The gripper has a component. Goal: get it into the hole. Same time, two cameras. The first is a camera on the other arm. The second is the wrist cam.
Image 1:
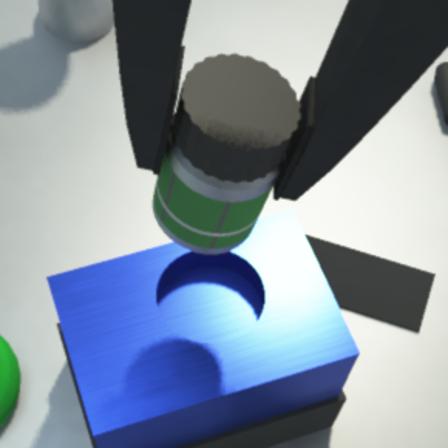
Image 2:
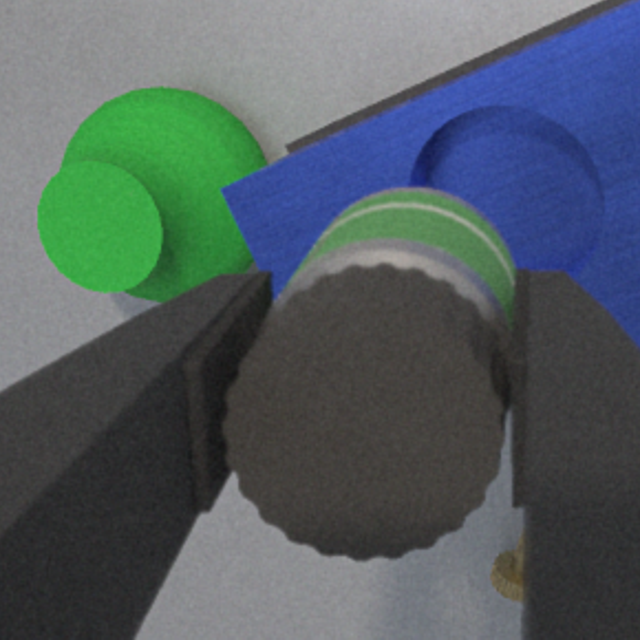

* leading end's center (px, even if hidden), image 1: (203, 212)
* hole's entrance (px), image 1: (210, 294)
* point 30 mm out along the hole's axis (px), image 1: (213, 244)
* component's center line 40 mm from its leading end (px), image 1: (236, 115)
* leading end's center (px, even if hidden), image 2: (415, 284)
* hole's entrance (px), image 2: (504, 204)
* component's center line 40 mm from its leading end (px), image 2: (372, 411)
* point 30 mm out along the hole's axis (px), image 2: (465, 253)
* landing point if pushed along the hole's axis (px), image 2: (486, 203)
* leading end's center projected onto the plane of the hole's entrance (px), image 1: (200, 293)
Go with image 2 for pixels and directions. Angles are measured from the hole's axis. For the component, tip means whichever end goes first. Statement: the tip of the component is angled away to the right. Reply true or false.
false
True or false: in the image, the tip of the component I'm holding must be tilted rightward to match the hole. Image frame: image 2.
True
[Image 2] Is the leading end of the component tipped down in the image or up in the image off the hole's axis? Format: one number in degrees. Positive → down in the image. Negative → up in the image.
0
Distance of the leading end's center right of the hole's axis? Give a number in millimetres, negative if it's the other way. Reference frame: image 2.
-3.6
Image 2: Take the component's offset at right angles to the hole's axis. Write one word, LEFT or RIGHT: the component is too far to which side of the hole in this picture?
LEFT
